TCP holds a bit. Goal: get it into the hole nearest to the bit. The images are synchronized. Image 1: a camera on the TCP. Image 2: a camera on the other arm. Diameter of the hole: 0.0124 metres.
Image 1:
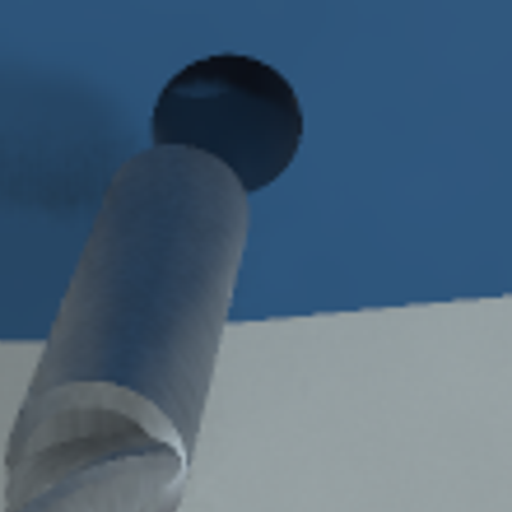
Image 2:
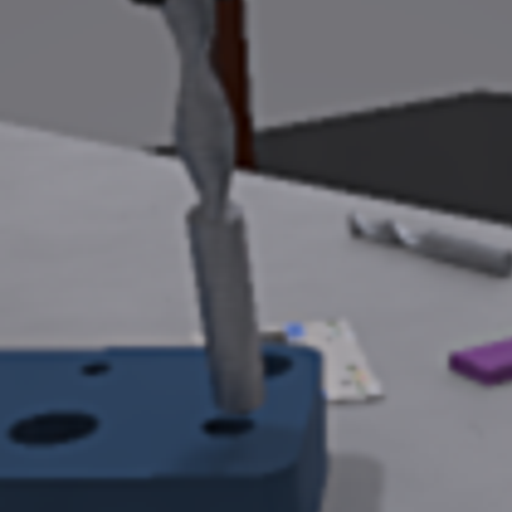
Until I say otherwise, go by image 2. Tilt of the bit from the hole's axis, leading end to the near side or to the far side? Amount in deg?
Far side, 10.6°
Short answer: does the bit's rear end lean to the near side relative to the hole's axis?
Yes
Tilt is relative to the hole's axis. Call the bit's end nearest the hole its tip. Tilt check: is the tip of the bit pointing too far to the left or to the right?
right
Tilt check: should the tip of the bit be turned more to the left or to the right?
left
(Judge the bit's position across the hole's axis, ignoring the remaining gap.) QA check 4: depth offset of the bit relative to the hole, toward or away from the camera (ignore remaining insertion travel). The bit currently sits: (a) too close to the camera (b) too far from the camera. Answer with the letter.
a
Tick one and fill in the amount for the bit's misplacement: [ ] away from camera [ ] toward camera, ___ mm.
Toward camera, 5.3 mm
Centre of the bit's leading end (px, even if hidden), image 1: (178, 208)
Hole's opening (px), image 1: (226, 126)
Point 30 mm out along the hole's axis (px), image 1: (266, 273)
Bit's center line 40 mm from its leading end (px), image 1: (104, 438)
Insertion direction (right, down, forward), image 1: [-0.08, -0.26, 0.96]
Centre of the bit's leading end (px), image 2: (240, 403)
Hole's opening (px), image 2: (228, 426)
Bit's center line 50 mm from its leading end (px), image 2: (210, 183)
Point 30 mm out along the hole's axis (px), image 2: (218, 294)
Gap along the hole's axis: 7.0 mm
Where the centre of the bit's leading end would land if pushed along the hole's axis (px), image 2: (242, 433)
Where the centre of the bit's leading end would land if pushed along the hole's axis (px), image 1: (172, 175)
